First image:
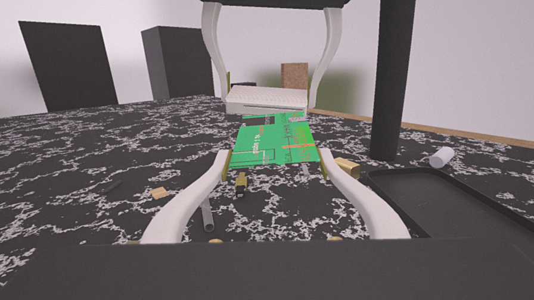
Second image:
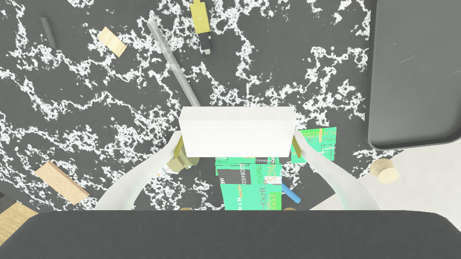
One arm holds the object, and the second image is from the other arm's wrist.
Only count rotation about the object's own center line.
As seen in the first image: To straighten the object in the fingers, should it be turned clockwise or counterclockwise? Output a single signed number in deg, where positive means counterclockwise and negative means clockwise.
-4

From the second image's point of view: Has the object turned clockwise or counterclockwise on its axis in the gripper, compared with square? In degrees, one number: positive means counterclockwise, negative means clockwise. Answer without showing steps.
-4

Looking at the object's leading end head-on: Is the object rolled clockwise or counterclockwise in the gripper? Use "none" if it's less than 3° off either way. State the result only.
Clockwise

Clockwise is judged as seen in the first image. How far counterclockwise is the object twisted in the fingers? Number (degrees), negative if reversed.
4

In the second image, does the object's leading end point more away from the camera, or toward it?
Toward
